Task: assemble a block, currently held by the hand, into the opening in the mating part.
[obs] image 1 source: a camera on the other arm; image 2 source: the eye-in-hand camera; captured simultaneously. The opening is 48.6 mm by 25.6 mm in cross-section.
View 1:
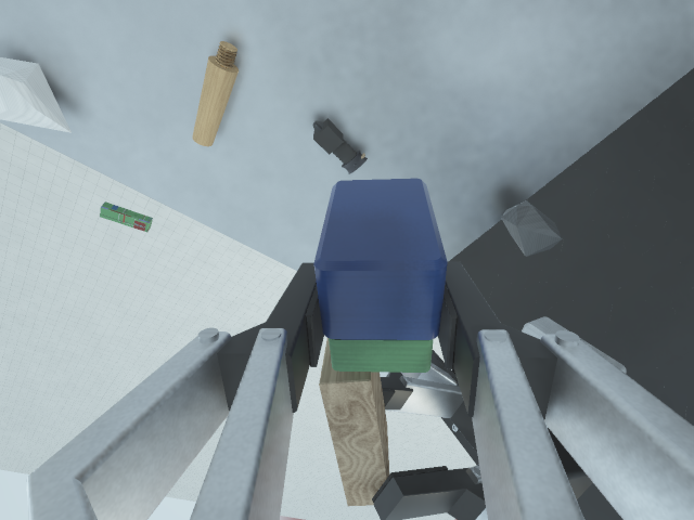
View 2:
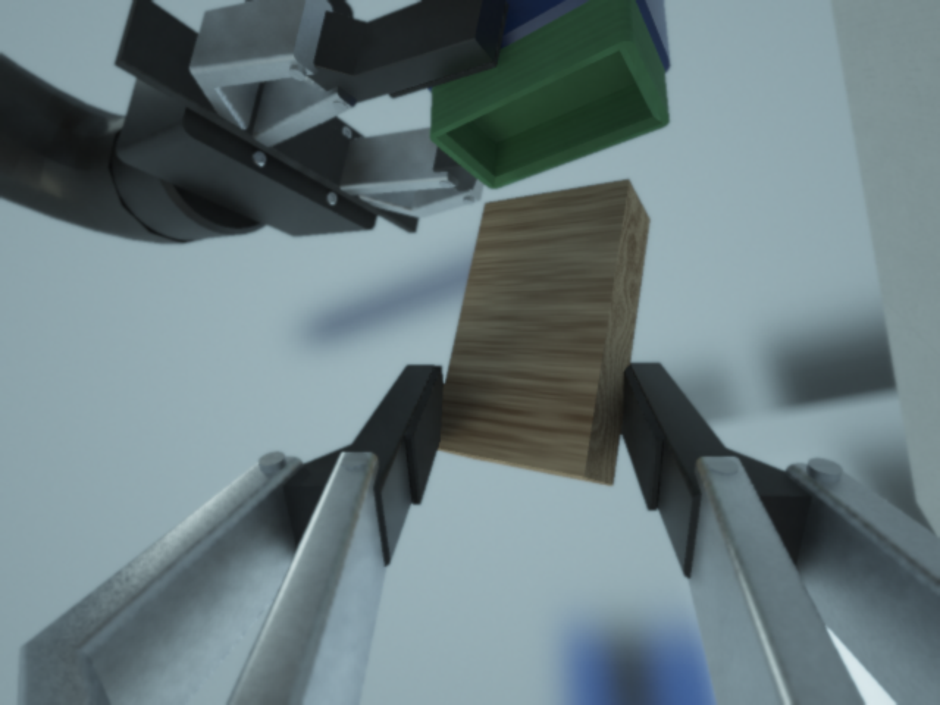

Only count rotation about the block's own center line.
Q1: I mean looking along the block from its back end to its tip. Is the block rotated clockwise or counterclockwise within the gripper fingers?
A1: counterclockwise

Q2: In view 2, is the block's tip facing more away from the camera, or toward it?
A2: away
